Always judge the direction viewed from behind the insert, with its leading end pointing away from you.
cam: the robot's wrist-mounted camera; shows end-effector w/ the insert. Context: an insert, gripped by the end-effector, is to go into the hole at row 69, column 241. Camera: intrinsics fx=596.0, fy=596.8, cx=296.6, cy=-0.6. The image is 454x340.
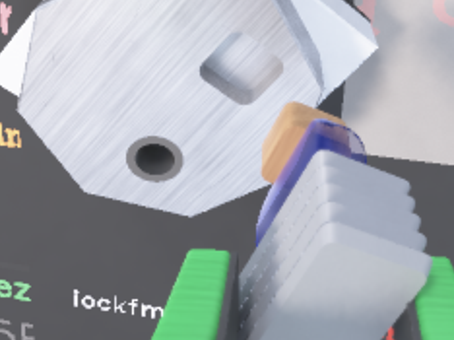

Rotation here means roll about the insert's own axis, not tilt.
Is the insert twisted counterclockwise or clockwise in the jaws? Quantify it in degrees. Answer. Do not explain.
Clockwise, 26°
